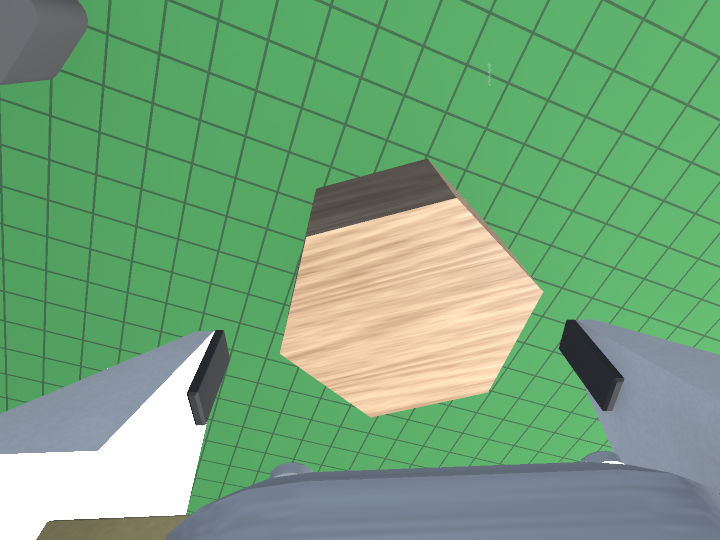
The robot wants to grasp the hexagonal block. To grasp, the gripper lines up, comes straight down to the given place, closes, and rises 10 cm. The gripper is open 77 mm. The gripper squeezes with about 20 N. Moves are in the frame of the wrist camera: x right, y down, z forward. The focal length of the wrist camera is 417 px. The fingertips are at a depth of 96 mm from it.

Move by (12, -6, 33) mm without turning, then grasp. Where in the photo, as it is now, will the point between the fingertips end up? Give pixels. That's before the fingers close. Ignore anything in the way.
(426, 301)

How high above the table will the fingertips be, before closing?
26 mm

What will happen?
A finger hits the hexagonal block on the way in.
